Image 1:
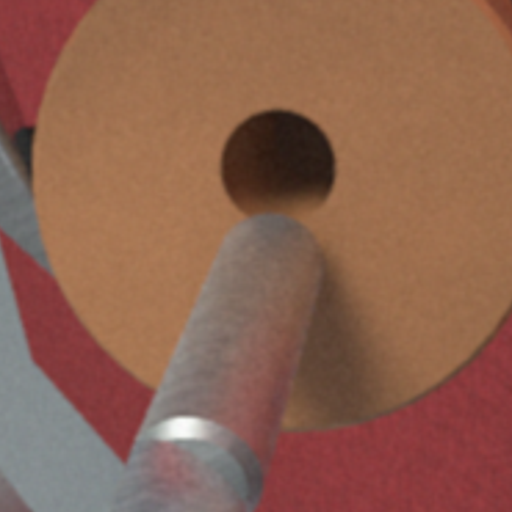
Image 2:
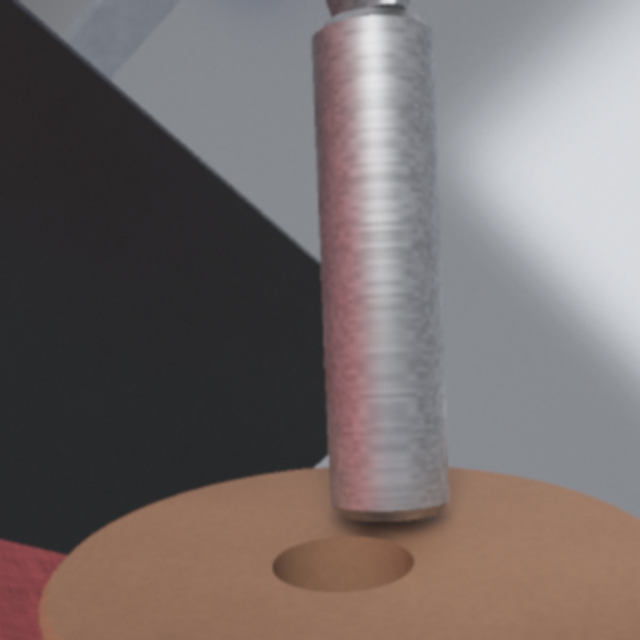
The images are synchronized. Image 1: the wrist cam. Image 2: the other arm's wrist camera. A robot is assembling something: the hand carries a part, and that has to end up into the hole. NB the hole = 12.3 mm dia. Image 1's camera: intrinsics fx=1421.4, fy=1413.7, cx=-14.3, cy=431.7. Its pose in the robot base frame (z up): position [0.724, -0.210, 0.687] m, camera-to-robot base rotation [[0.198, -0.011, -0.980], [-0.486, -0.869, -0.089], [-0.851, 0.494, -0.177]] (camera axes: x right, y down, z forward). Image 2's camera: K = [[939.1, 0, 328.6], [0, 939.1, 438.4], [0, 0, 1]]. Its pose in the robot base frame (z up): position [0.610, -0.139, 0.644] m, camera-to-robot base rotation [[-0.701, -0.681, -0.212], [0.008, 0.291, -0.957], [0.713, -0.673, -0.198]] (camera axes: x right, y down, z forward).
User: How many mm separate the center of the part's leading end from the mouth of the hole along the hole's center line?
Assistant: 1.3 mm
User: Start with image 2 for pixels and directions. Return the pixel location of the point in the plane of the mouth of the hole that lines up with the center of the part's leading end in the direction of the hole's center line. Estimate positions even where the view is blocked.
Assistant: [390, 526]
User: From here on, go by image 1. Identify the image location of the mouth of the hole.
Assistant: [277, 168]
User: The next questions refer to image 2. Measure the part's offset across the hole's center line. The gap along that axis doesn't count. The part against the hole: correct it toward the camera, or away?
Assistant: toward the camera
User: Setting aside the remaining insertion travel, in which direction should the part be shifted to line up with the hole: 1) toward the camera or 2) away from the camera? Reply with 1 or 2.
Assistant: 1
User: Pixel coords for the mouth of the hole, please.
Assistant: [342, 562]
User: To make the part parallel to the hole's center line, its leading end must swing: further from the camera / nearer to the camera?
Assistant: Further
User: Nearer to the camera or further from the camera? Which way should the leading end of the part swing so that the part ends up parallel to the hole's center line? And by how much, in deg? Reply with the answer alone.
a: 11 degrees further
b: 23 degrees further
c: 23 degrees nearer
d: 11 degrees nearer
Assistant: a
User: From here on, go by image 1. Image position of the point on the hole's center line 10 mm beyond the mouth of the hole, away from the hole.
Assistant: [253, 187]
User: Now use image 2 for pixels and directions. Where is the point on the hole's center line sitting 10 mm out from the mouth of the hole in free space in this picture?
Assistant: [337, 451]
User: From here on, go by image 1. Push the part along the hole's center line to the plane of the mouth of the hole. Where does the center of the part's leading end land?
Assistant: [275, 255]
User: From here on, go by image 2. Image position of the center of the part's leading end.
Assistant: [390, 513]
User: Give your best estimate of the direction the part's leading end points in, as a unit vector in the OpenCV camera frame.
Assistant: [0.04, 1.00, 0.07]
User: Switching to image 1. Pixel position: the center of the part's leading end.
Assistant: [272, 258]
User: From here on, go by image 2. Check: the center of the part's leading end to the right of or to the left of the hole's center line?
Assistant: Right
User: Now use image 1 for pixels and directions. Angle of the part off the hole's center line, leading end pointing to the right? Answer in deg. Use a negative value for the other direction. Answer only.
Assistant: -6
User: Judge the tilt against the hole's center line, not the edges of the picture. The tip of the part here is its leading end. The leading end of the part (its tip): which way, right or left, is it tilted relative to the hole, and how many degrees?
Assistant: Left, 6°
